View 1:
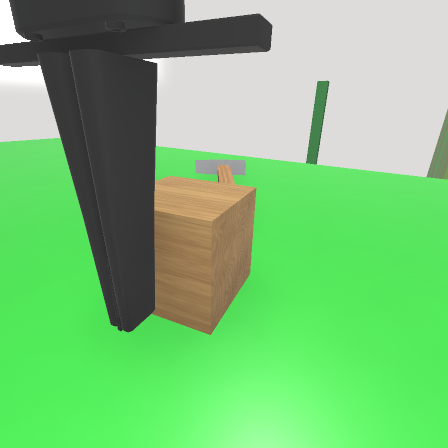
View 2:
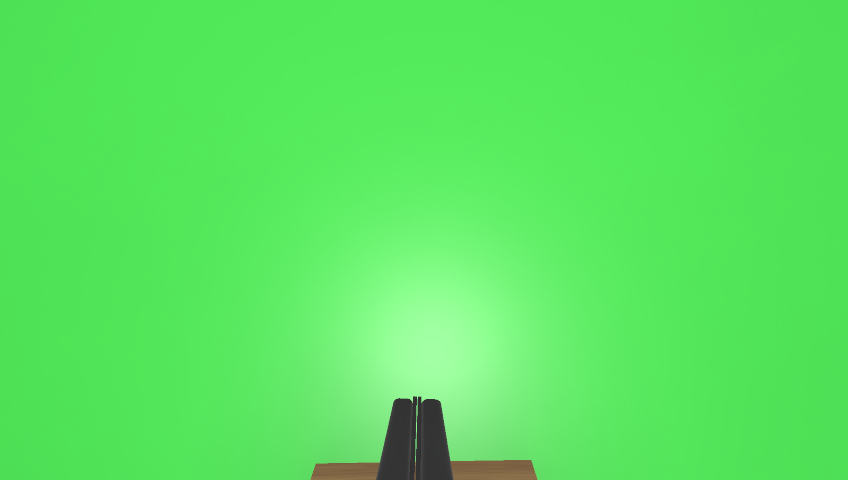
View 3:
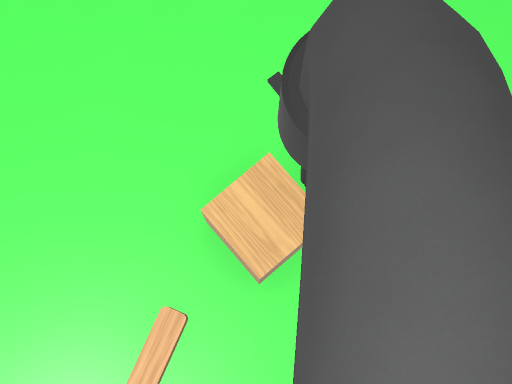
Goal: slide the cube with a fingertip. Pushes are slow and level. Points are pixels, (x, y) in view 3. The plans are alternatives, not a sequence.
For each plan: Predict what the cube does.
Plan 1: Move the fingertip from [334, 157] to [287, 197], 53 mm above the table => It slides along with almost no turn.
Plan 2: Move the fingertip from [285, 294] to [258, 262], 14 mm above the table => It slides, and turns clockwise by about 15° (seen from above).
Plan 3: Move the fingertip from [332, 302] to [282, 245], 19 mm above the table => It slides along with almost no turn.
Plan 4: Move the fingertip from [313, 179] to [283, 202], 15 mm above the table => It slides along with almost no turn.
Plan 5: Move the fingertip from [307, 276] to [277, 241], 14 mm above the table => It slides along with almost no turn.
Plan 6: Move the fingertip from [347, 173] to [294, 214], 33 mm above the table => It slides, and turns clockwise by about 10° (seen from above).
